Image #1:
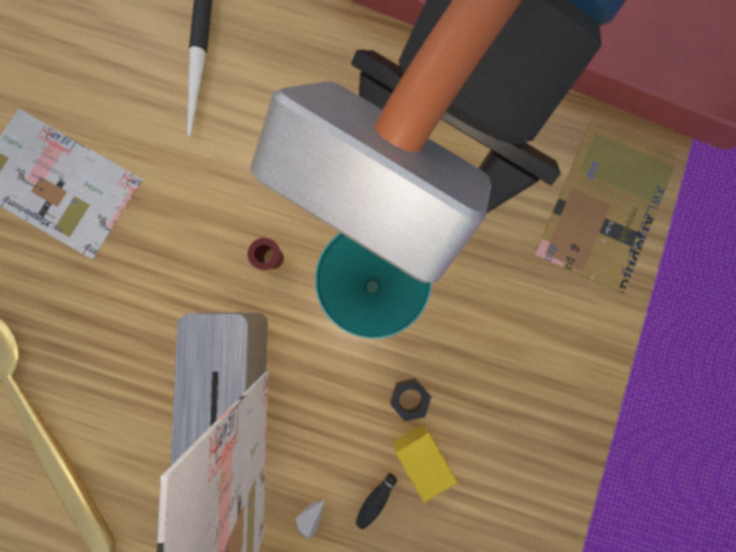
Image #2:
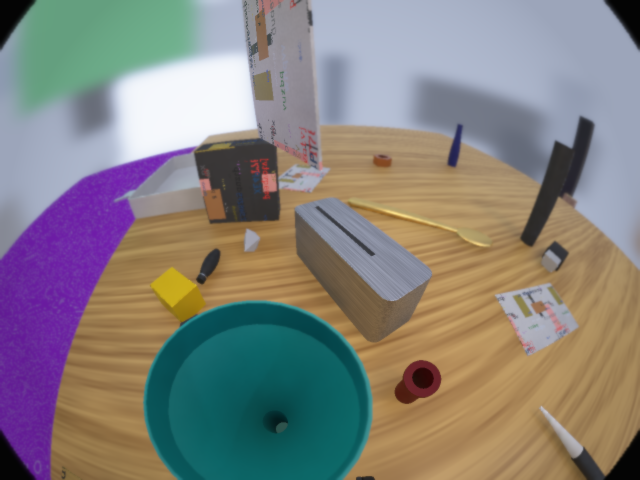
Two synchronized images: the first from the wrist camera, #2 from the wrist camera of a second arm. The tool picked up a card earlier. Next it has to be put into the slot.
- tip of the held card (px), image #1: [264, 452]
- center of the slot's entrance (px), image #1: [212, 432]
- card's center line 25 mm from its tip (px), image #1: [249, 485]
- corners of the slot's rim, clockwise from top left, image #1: [212, 371], [218, 371], [213, 495], [207, 495]
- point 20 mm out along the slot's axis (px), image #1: [194, 447]
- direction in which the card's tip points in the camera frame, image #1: [-0.09, 0.07, 0.99]
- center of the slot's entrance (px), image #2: [341, 227]
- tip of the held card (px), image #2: [282, 149]
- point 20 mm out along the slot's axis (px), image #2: [344, 195]
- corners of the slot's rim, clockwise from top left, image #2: [314, 207], [318, 206], [375, 254], [371, 256]
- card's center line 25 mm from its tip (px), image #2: [273, 80]
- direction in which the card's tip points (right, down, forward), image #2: [0.06, 0.77, 0.64]
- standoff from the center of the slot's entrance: 52.1 mm
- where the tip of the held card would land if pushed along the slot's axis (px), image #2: [288, 259]
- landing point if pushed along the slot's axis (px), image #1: [293, 412]
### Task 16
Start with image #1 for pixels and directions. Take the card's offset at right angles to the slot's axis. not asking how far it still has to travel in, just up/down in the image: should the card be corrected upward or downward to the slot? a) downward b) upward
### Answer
a
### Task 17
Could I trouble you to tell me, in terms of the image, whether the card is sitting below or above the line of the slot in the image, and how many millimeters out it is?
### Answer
Above, 9.5 mm
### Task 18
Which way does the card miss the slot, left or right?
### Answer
right
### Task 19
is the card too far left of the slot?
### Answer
no
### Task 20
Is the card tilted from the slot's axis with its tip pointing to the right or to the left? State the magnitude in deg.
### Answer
5 degrees left
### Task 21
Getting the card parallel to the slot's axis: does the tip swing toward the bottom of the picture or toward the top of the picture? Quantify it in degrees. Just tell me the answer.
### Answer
0 degrees
